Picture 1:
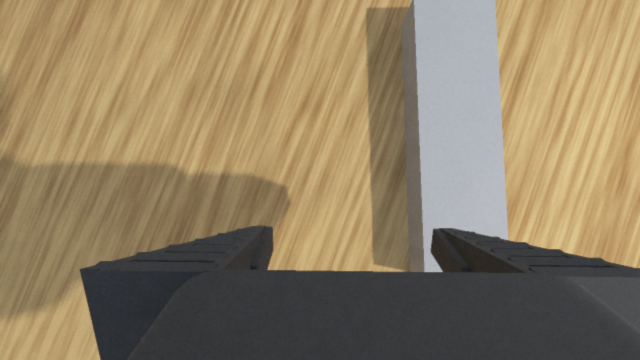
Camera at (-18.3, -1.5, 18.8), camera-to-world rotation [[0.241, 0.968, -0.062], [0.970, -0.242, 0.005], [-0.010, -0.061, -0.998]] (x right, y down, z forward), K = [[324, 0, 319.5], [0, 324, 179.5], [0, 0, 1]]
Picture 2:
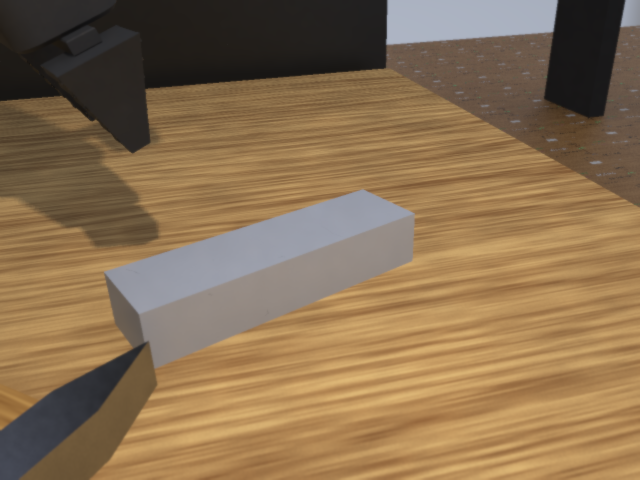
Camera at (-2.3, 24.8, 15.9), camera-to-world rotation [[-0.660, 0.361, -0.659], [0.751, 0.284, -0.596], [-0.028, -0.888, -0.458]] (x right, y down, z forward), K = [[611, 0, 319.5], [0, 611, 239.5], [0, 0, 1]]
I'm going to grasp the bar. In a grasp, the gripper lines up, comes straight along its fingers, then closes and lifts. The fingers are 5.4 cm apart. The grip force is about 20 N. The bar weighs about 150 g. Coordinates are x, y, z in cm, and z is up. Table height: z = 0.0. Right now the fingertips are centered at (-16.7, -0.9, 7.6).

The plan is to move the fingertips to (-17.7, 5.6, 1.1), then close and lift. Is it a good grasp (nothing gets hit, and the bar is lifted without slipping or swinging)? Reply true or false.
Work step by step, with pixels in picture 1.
Open fingertips: (401, 177) and (501, 178)
Their height above the table: 1.1 cm
Way in: clear.
The fingers overlap it by 1.9 cm from their tips.
Width at the pads: 4.1 cm
Once gripped, the pads press on it head-on.
Weight: about 150 g
Center of mass: (450, 140)
The pads can hold that.
Answer: true
